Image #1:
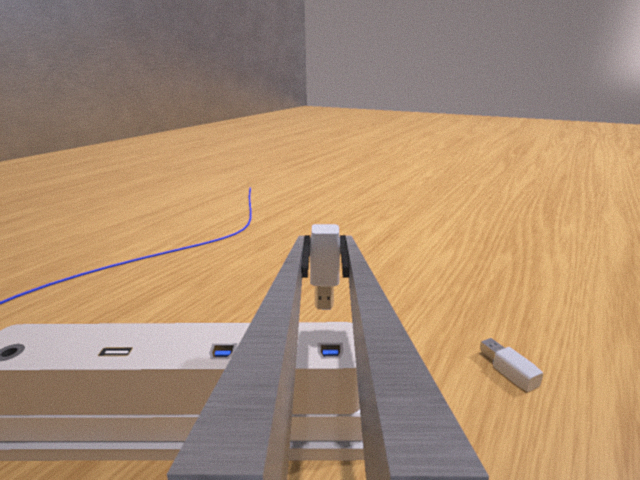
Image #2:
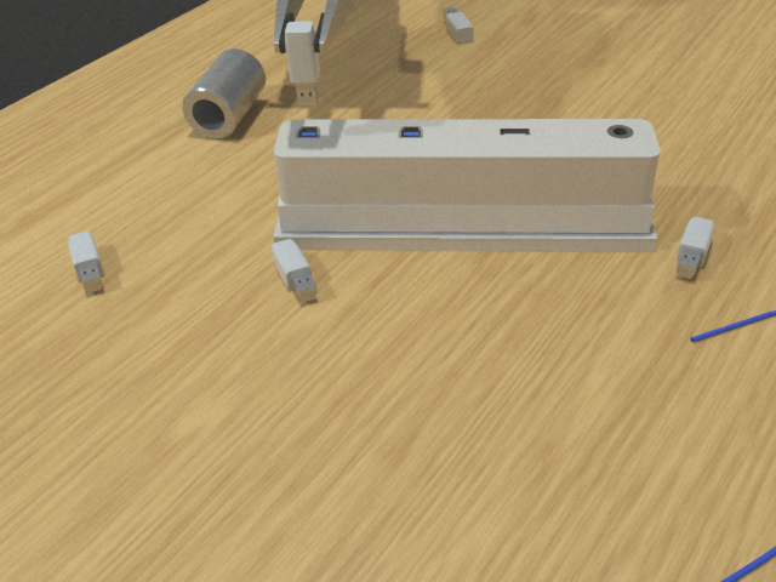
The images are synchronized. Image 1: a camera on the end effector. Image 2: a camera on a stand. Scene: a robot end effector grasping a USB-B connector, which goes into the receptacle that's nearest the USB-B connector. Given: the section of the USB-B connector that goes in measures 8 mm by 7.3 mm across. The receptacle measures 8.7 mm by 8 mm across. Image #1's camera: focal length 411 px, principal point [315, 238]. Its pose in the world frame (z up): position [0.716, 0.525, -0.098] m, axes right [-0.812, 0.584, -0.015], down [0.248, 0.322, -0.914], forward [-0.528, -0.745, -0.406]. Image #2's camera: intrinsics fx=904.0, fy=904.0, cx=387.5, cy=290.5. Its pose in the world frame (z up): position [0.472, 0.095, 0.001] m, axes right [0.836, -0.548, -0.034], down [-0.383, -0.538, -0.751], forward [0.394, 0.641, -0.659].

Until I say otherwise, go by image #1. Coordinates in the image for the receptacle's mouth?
[330, 350]
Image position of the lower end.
[324, 305]
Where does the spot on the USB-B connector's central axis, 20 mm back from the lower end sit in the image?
[324, 262]
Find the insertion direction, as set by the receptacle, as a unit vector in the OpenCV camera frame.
[0.01, 0.91, 0.41]
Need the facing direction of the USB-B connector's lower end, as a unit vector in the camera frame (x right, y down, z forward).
[-0.01, 0.92, 0.38]
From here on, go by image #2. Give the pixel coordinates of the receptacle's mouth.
[308, 132]
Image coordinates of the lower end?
[308, 101]
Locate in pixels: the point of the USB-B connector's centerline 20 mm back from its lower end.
[303, 59]
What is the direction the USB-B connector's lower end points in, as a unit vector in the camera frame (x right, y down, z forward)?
[0.06, 0.73, 0.68]
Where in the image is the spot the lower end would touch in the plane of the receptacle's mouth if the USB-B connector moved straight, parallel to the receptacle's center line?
[312, 139]
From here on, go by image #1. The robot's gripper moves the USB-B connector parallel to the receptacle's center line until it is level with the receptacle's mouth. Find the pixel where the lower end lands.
[324, 341]
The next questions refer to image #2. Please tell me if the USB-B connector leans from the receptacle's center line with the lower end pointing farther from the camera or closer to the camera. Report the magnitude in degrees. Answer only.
1° farther
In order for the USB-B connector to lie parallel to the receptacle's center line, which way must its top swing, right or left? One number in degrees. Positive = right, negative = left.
1
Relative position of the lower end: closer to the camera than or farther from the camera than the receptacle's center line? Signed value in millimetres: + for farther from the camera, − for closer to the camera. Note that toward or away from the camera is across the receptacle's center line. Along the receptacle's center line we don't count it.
-6
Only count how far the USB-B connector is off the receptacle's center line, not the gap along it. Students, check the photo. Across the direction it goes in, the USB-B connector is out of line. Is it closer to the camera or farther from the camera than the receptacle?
Closer
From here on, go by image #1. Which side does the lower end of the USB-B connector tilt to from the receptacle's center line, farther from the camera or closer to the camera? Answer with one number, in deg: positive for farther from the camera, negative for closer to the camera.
-2
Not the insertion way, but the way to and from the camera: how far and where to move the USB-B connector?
6 mm closer to the camera
